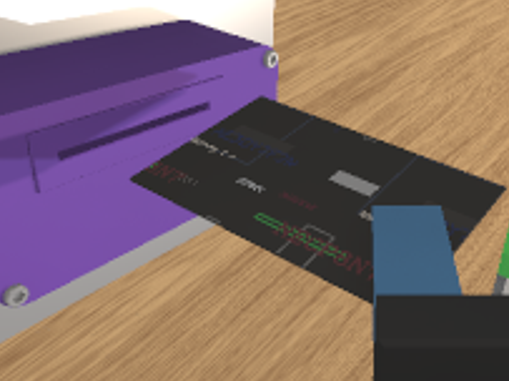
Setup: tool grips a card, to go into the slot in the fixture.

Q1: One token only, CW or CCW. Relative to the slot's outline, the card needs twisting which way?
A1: CW
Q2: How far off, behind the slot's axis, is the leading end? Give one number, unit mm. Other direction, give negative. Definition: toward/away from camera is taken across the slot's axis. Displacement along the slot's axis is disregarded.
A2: 4.2
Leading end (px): (201,134)
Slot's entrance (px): (142,128)
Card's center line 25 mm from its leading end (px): (265,161)
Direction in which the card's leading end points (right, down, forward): [-0.82, -0.38, 0.42]
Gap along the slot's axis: 18.1 mm
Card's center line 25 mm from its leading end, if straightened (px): (265,161)
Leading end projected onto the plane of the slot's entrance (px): (159,116)
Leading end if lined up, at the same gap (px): (184,147)
